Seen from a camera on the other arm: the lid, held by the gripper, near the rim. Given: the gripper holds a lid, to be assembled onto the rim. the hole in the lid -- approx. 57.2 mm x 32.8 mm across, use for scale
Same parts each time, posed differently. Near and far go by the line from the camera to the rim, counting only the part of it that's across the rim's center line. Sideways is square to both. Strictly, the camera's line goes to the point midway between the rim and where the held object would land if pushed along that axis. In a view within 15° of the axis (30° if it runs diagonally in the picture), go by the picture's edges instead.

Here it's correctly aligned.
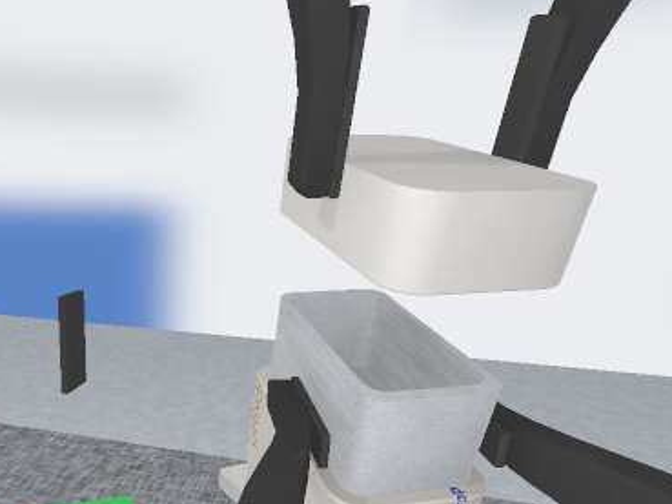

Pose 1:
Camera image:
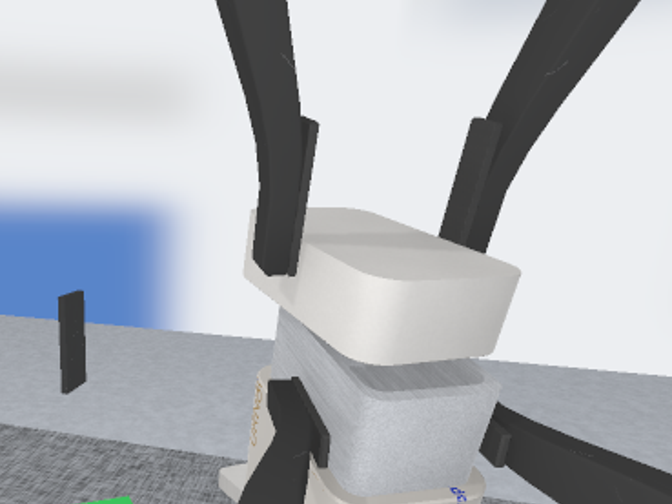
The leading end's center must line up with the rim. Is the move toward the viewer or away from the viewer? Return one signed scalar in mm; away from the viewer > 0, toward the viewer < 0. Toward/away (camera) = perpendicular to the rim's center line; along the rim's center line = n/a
-4
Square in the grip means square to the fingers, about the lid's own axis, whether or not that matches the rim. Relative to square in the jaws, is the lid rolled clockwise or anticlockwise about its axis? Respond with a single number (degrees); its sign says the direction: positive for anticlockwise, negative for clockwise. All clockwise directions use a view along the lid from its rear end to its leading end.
7
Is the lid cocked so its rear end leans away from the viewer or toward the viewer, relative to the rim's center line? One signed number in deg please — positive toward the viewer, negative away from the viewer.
-3
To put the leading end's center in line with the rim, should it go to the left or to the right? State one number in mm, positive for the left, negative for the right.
-7
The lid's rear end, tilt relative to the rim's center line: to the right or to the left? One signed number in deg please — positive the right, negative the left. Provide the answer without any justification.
1
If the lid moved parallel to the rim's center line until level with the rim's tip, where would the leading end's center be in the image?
(348, 323)

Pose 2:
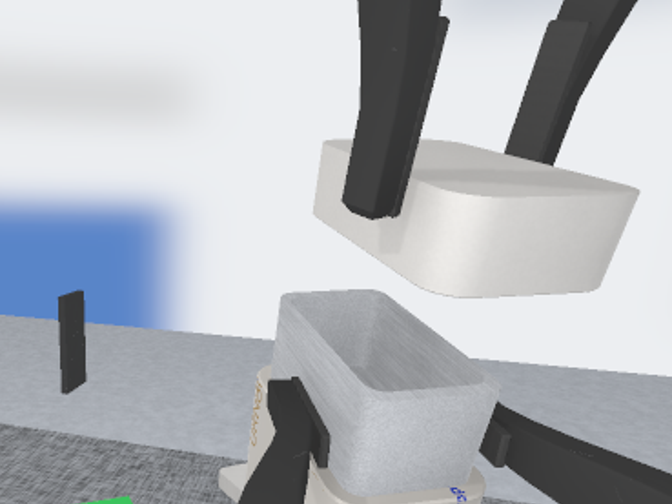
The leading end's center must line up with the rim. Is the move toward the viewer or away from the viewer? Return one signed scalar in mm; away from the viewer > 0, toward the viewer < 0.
-5
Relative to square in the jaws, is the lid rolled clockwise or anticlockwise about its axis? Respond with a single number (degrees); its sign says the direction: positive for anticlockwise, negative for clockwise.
-22
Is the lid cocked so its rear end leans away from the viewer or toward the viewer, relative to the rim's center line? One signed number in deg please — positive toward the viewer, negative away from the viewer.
0
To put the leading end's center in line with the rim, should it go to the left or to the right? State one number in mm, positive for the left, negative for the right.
7
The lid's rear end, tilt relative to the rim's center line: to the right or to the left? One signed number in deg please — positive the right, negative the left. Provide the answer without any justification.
0
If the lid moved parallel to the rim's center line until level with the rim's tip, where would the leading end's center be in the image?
(409, 332)

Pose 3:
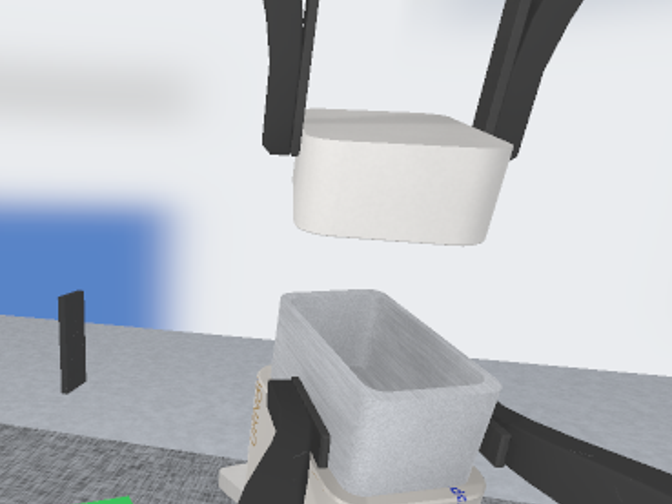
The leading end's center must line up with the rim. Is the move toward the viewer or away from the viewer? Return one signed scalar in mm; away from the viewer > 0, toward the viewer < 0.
-12
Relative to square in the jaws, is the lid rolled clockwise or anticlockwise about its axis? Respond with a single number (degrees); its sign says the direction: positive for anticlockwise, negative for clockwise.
-4
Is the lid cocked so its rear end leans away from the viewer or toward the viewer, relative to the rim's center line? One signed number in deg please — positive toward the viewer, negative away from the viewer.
0
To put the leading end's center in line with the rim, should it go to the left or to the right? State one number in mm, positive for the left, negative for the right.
-7
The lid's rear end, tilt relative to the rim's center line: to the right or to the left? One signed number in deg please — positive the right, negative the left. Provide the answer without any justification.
0
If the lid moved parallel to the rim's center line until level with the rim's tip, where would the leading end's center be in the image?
(350, 311)

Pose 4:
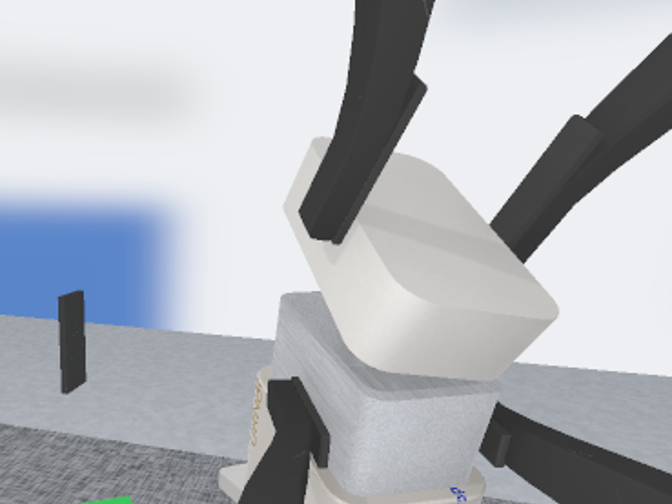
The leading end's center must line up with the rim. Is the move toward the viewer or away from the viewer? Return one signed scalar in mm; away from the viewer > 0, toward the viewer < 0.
-2
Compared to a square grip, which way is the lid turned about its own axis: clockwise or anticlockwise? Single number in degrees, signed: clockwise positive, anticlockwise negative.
0
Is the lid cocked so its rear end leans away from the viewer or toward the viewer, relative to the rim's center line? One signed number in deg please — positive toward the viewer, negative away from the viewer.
10
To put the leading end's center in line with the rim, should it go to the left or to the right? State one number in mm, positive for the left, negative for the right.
-2
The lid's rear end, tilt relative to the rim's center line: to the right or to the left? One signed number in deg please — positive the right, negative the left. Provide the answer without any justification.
19
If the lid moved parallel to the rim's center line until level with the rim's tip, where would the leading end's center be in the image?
(369, 329)

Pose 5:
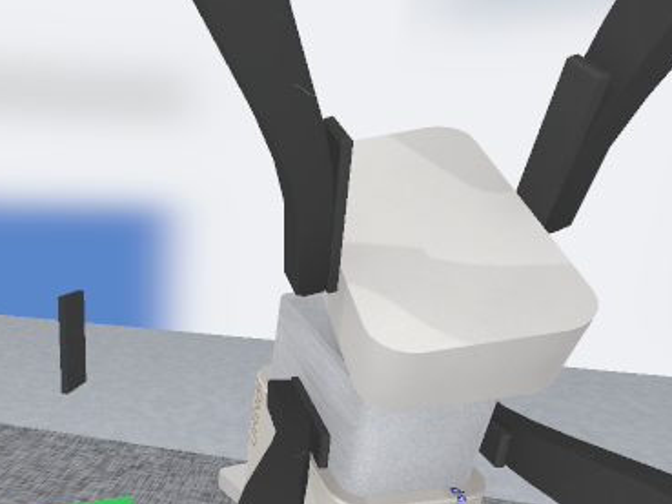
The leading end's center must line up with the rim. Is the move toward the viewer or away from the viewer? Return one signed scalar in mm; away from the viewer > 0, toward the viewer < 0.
7
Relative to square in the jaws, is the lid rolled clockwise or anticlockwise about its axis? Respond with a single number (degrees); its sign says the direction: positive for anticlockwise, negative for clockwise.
-7
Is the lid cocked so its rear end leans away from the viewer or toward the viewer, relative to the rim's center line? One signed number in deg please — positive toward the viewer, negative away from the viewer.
24
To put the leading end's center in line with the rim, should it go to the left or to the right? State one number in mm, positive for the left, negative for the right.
5
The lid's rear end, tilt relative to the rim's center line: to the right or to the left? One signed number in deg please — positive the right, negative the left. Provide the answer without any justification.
0
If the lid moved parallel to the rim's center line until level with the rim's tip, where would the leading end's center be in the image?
(393, 350)
